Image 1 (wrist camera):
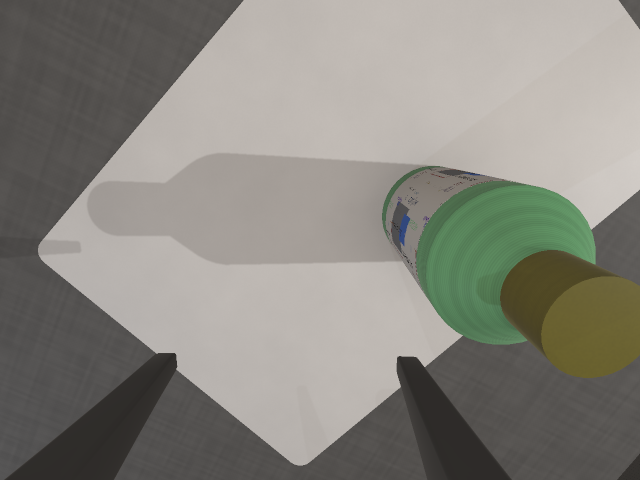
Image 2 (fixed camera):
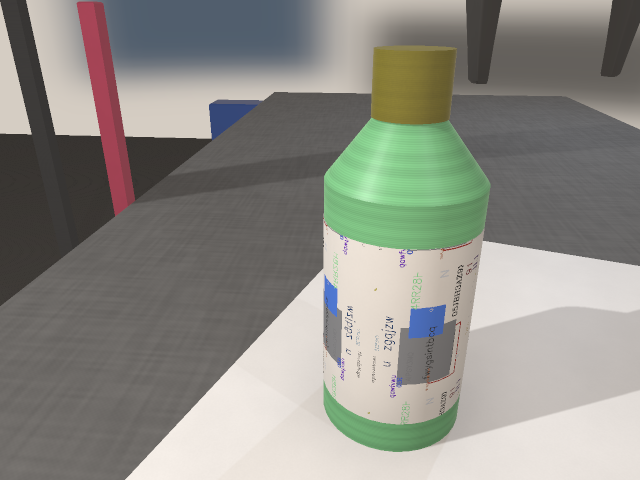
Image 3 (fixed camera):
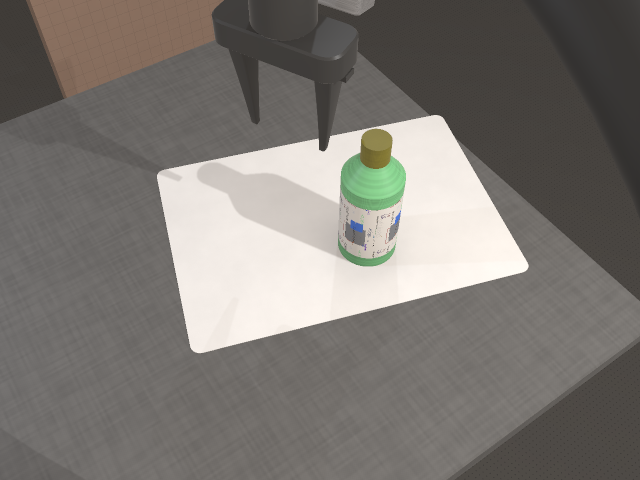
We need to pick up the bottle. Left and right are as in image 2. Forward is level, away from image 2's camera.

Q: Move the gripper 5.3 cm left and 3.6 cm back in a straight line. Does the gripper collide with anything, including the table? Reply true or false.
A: true
